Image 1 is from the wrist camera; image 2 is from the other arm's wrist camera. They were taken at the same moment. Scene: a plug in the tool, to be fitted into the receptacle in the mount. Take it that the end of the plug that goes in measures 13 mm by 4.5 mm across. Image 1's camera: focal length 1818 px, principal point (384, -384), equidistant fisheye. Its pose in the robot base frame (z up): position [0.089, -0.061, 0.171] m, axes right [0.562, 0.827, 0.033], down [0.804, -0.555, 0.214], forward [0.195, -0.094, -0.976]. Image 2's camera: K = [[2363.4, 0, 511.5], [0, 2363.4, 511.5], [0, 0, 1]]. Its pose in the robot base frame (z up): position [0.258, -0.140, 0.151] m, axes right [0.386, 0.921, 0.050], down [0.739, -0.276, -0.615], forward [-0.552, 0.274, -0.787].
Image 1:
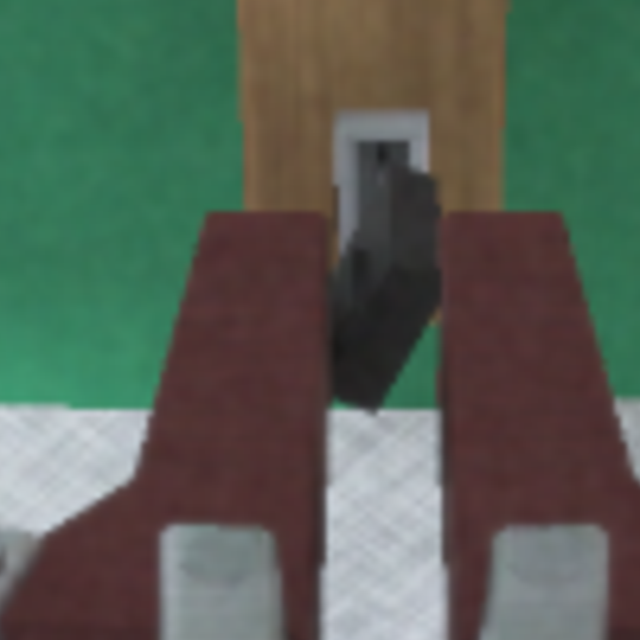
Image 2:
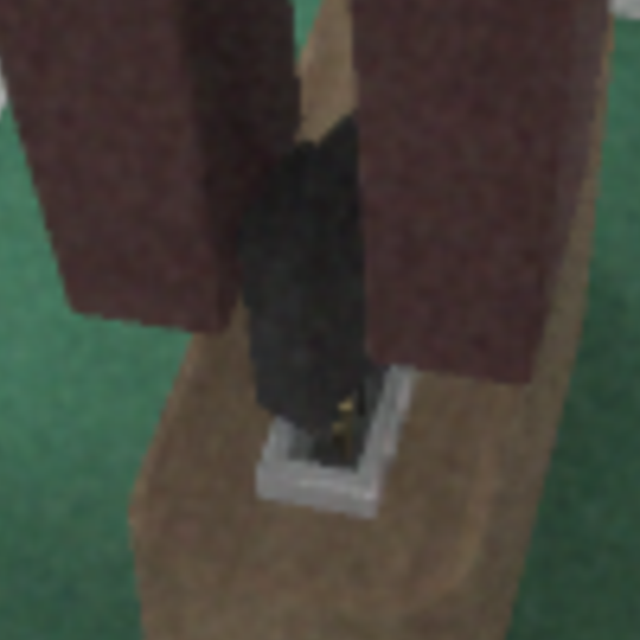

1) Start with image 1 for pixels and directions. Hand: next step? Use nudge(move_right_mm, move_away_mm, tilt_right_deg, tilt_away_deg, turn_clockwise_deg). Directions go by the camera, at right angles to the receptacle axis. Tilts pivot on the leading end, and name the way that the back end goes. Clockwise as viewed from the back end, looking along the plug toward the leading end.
nudge(0.0, 0.0, 2, -2, -23)
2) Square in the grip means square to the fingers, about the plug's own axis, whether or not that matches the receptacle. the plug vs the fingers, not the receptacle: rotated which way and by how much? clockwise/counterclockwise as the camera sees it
clockwise, 23°
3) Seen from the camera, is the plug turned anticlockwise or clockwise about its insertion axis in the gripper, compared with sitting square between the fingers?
Clockwise
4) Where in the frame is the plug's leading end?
(384, 224)
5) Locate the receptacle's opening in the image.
(382, 207)
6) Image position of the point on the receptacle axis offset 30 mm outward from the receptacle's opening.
(396, 410)
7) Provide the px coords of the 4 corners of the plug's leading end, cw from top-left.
(390, 158), (438, 175), (378, 287), (331, 271)
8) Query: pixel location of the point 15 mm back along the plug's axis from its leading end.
(384, 326)
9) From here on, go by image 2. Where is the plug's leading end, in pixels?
(345, 360)
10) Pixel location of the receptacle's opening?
(345, 390)
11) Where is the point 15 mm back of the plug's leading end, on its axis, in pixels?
(334, 200)
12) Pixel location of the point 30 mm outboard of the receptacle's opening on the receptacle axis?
(342, 44)
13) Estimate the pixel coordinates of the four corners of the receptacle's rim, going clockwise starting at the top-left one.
(334, 312), (403, 325), (357, 472), (284, 458)
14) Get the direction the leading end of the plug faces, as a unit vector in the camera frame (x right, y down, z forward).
[-0.01, 0.59, 0.80]
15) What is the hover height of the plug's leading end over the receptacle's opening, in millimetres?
3 mm
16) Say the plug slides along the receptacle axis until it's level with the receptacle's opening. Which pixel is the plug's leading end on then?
(345, 390)
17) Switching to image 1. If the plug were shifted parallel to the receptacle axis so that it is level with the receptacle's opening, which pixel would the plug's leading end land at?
(382, 207)
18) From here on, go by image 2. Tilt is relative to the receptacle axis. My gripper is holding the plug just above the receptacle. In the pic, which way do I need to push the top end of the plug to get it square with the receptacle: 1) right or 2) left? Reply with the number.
1
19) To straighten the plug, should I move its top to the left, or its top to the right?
Top to the right
